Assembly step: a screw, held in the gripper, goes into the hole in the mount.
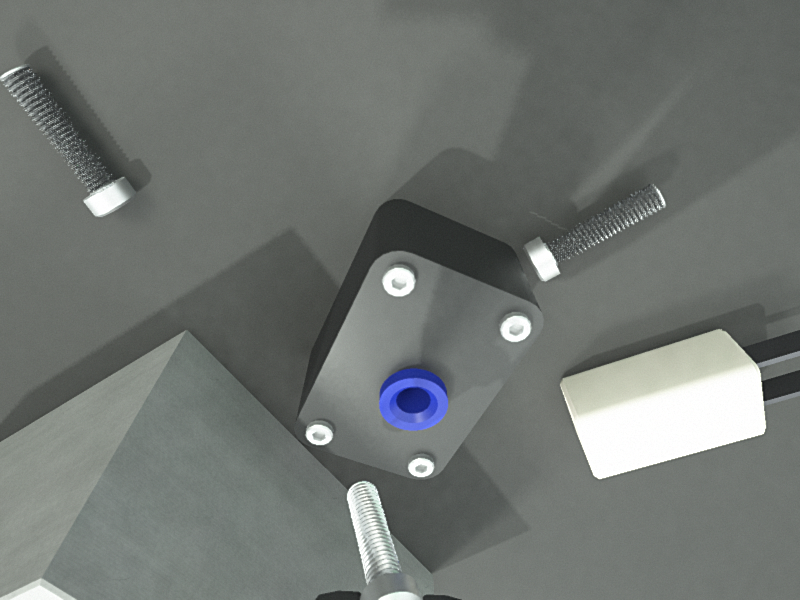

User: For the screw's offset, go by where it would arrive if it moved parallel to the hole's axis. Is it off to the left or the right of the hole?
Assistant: left
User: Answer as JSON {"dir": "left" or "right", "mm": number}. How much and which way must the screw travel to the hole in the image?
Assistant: {"dir": "right", "mm": 10.0}
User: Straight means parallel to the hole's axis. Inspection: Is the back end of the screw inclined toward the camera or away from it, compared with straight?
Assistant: The back end is inclined 11° toward the camera.
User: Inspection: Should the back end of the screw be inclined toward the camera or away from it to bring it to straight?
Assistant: The back end should be inclined 11° away from the camera.
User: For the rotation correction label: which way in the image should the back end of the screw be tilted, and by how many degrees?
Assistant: Left, 13°
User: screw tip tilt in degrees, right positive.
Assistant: -13
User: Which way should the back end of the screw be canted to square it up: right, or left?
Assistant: It should be canted left.
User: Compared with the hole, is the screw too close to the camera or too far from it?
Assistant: Too far
